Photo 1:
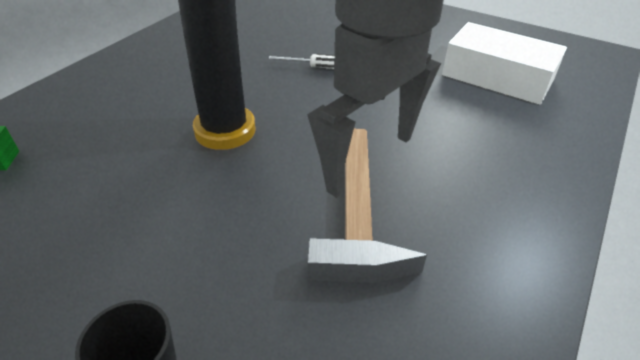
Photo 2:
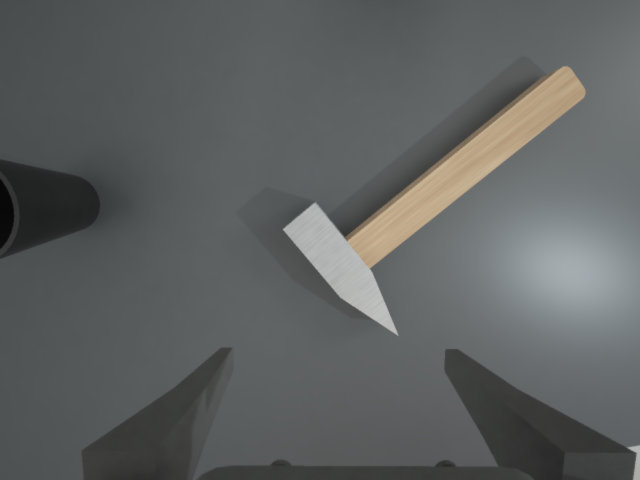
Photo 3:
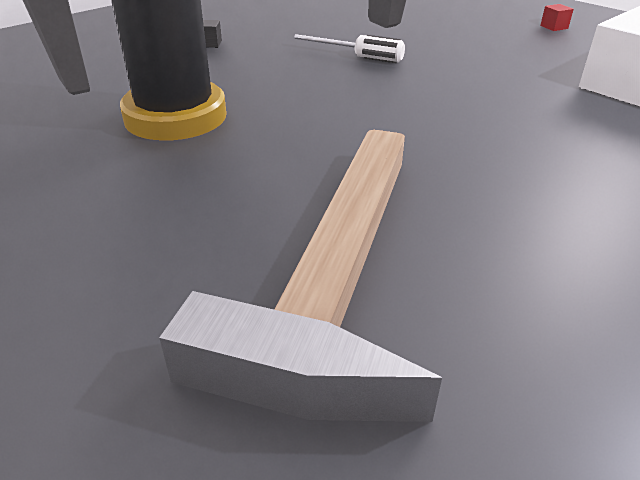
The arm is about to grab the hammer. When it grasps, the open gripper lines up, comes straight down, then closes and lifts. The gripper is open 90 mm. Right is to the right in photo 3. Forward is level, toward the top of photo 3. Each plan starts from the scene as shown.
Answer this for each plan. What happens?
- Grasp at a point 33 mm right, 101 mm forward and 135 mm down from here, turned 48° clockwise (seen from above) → The fingers miss it, and close on air.
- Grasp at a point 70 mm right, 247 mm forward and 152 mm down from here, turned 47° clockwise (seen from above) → The fingers miss it, and close on air.
